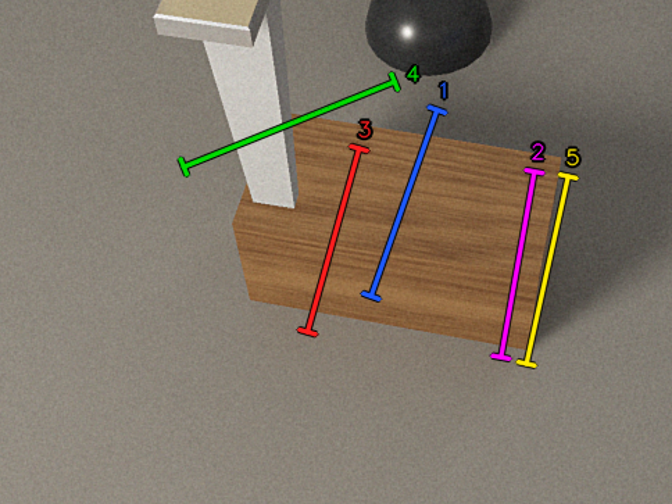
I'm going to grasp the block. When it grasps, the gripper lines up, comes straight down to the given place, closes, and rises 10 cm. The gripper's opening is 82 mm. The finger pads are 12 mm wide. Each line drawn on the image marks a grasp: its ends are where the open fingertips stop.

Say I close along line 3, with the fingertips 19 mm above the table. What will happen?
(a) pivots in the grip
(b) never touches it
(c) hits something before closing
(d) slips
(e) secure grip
e
